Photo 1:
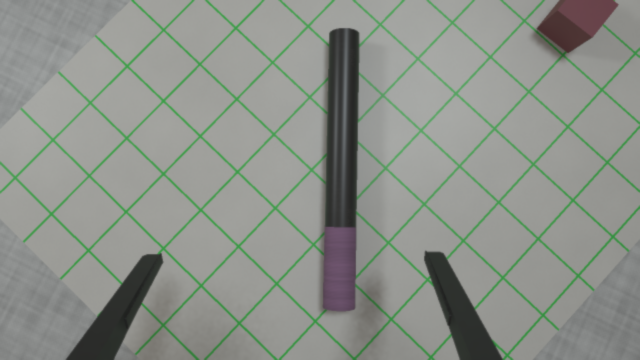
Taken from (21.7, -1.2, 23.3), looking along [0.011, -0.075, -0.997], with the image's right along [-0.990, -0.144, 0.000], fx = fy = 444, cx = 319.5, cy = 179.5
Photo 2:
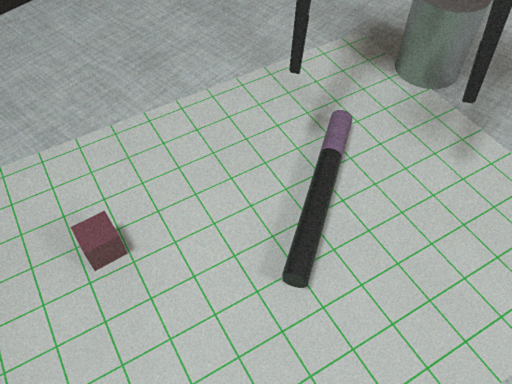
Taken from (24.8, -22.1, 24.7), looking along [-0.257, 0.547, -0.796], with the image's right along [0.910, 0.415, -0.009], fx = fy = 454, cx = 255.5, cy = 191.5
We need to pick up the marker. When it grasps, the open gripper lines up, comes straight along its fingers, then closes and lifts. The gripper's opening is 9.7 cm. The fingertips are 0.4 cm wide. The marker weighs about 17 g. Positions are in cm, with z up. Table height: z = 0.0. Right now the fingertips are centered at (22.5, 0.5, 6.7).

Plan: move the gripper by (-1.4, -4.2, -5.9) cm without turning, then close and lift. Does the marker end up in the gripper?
Yes

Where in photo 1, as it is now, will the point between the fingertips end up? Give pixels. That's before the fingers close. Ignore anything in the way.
(339, 166)

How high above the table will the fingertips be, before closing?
0.8 cm
